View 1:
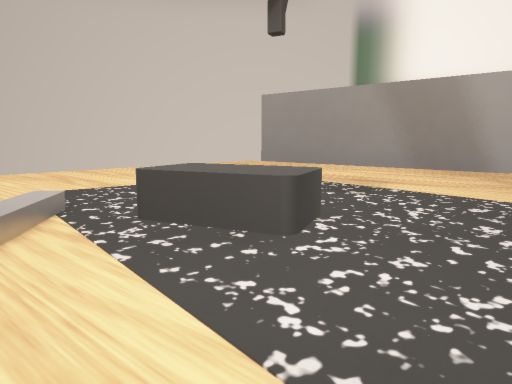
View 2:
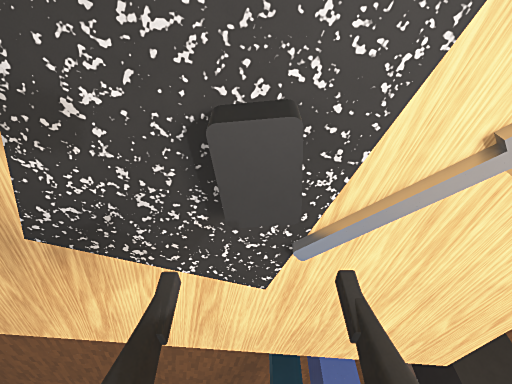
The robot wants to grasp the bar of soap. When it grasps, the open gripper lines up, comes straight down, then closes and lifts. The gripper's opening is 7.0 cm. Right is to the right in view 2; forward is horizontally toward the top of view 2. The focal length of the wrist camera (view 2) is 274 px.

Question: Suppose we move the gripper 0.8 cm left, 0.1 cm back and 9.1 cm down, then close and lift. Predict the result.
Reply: A finger hits the bar of soap on the way in.

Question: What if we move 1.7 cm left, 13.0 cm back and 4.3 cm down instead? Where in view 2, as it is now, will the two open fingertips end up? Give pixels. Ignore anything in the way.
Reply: [196, 318] and [277, 318]
